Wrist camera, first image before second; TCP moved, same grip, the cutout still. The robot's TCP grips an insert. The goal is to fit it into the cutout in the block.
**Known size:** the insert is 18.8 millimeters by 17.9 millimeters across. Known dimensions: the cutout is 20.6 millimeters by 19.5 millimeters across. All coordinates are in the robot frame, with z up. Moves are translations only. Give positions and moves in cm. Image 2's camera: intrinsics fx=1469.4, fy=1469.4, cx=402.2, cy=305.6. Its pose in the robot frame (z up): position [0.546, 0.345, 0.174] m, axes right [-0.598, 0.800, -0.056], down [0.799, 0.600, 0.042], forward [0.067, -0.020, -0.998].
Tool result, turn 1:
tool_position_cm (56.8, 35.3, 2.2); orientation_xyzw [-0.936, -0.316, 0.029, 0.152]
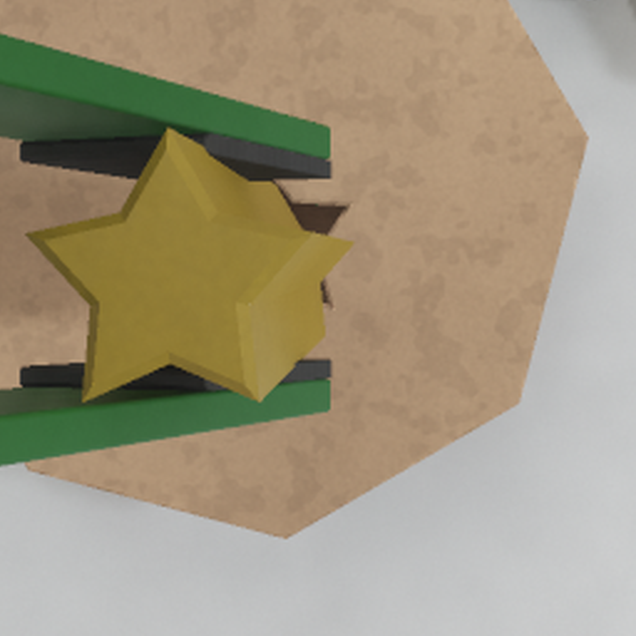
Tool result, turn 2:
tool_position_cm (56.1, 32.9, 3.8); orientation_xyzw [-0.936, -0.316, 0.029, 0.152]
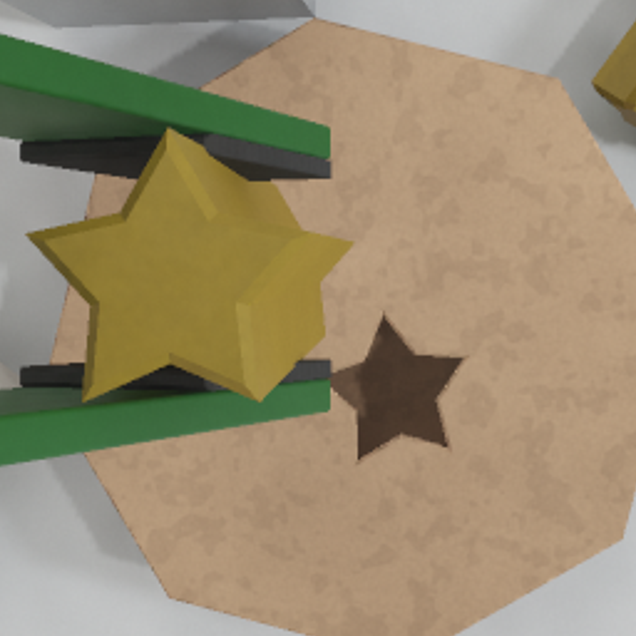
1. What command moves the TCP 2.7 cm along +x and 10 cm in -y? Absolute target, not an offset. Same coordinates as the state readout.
(58.8, 22.9, 3.8)

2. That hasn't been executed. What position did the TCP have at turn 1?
(56.8, 35.3, 2.2)
